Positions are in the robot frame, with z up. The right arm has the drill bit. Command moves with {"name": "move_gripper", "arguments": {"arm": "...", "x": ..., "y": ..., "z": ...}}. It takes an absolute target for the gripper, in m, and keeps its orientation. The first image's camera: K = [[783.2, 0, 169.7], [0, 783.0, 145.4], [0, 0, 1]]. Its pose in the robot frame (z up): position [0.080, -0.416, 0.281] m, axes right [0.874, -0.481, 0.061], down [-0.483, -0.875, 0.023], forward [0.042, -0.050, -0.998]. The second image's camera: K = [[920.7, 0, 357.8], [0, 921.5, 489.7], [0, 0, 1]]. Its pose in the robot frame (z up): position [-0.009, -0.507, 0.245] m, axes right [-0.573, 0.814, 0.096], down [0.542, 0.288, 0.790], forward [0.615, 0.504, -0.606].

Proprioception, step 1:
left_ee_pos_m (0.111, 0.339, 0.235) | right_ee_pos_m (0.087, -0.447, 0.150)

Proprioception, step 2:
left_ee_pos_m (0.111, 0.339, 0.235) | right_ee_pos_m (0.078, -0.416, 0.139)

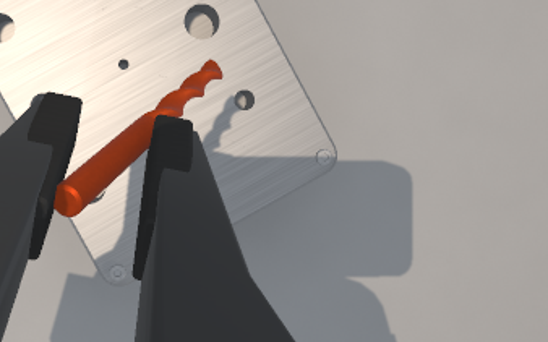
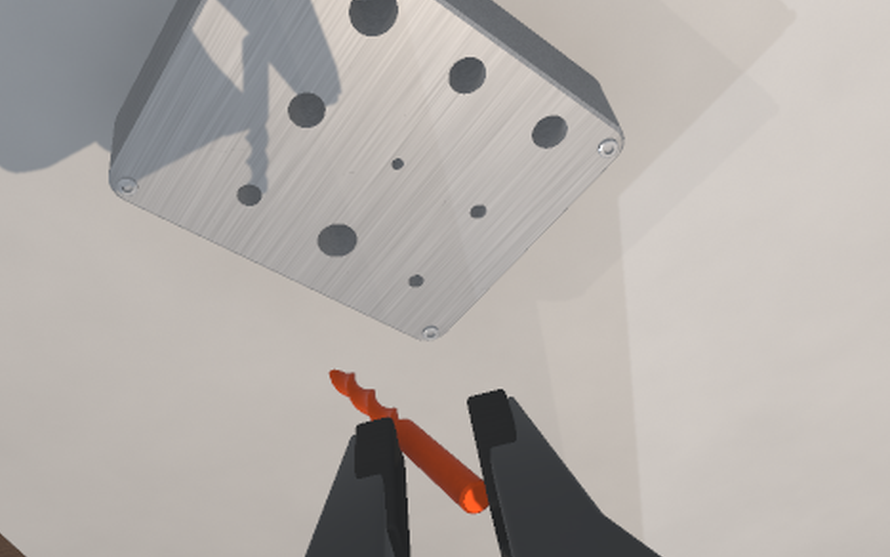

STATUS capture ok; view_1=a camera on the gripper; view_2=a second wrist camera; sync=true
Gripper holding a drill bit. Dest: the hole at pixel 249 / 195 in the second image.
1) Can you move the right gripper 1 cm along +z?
{"name": "move_gripper", "arguments": {"arm": "right", "x": 0.078, "y": -0.416, "z": 0.149}}

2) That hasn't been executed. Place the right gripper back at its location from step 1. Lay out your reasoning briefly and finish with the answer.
Now at (0.078, -0.416, 0.139)
Move by (0.009, -0.031, 0.011)
x: 0.078 + 0.009 = 0.087
y: -0.416 - 0.031 = -0.447
z: 0.139 + 0.011 = 0.150
Answer: {"name": "move_gripper", "arguments": {"arm": "right", "x": 0.087, "y": -0.447, "z": 0.150}}
